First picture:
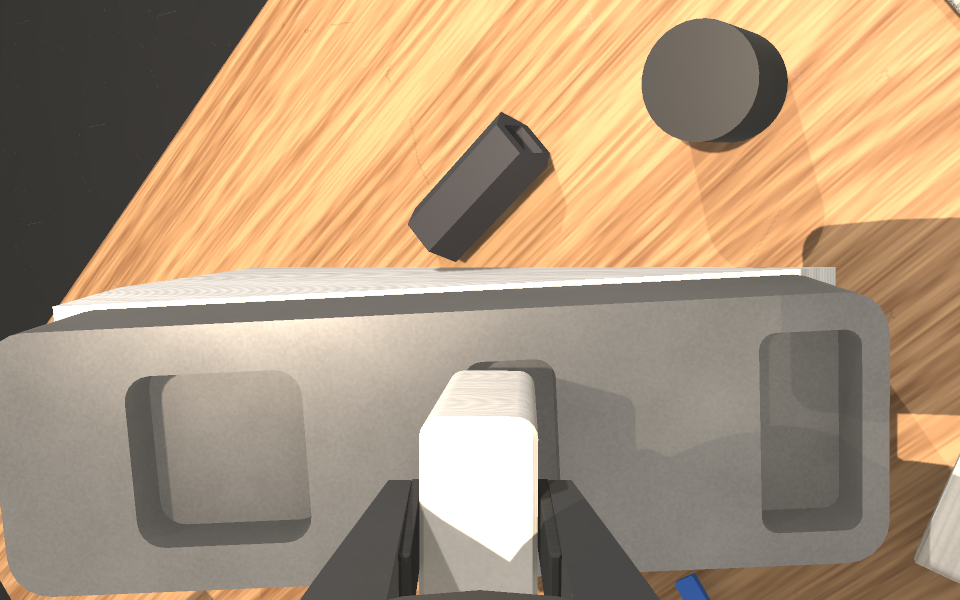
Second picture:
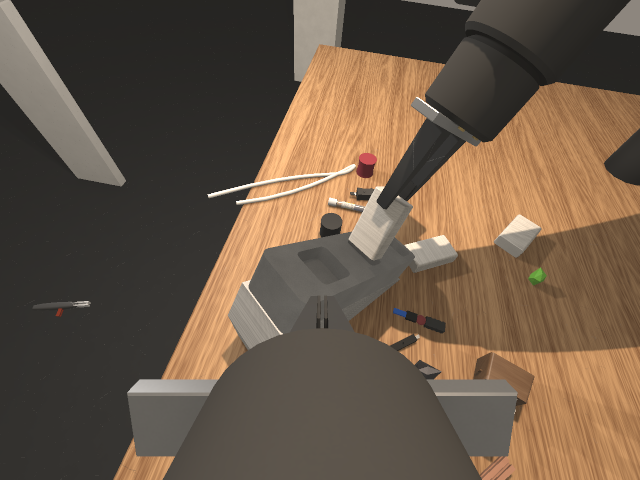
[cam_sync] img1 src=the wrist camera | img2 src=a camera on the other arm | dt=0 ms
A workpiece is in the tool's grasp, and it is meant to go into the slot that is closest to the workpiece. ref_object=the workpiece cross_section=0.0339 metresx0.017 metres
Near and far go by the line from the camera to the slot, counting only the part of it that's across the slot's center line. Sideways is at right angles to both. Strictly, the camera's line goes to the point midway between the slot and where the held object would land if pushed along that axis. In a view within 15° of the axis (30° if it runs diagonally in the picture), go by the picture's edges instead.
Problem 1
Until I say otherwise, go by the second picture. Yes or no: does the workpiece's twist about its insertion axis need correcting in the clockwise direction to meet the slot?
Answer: No

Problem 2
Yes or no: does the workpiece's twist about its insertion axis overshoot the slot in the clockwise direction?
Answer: Yes

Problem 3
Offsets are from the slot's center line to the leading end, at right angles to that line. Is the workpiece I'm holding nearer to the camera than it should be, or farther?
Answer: It's nearer than it should be.

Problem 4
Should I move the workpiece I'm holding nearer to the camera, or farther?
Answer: I should move it farther.

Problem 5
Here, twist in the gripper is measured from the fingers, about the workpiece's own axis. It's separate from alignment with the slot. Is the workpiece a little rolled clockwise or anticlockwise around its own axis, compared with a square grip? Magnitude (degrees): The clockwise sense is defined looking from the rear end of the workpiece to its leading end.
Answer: clockwise, 0.2 degrees
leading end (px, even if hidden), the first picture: [491, 454]
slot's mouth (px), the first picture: [512, 446]
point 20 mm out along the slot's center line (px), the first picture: [513, 475]
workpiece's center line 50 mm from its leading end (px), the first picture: [480, 522]
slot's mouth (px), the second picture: [364, 251]
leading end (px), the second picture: [364, 248]
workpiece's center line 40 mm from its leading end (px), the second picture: [384, 213]
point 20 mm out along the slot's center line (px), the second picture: [375, 236]
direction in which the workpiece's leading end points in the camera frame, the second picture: [-0.37, 0.78, 0.50]
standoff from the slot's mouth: 5.0 mm
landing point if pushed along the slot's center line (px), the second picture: [361, 252]
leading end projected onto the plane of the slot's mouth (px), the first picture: [491, 447]

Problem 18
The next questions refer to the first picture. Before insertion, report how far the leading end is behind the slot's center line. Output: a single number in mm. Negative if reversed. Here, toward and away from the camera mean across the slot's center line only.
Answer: 0.3
